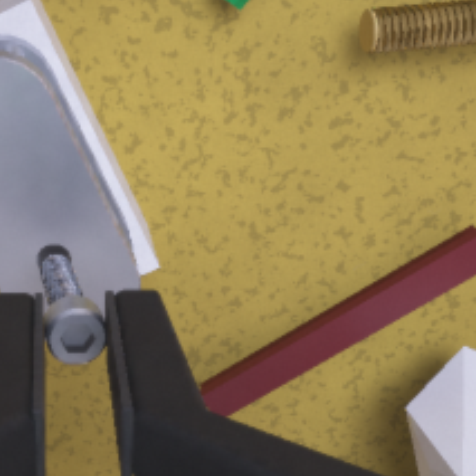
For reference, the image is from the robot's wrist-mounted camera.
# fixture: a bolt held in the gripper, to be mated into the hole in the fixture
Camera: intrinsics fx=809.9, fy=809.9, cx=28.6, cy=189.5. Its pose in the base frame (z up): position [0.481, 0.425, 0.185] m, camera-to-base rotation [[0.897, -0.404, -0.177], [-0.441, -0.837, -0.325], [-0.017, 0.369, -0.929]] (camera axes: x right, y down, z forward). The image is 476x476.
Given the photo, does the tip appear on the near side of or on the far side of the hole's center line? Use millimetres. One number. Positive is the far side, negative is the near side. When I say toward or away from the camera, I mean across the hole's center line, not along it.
-3.3
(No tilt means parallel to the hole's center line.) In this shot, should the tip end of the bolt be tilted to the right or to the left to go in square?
It should be tilted to the right.
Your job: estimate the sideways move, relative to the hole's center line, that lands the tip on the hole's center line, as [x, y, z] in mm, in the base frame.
[-1.7, -2.9, 0.0]
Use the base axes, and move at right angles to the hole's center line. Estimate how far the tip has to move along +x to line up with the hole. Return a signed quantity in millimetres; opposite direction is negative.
-1.7
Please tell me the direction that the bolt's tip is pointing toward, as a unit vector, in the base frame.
[-0.13, -0.04, -0.99]
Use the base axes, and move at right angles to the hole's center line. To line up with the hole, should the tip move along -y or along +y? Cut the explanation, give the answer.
-y
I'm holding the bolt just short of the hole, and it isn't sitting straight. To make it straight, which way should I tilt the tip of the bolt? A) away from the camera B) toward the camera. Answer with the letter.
B
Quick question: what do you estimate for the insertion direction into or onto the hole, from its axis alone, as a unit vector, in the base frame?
[0.00, 0.00, -1.00]
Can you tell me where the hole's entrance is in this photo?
(53, 260)
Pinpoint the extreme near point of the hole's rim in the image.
(53, 244)
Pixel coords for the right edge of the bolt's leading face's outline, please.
(72, 268)
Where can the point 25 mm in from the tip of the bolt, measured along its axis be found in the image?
(75, 331)
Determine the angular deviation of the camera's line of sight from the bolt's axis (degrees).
23°
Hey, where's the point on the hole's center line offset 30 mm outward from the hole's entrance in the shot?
(56, 345)
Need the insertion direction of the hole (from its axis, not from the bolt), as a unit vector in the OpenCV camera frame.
[0.02, -0.37, 0.93]
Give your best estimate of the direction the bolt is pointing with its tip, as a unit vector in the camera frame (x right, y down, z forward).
[-0.08, -0.28, 0.96]
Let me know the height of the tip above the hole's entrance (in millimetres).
10.3 mm
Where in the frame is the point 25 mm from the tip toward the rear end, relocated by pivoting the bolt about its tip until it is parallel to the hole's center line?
(58, 345)
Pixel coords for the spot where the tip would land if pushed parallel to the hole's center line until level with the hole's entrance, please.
(55, 244)
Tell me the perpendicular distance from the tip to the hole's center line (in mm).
3.3 mm
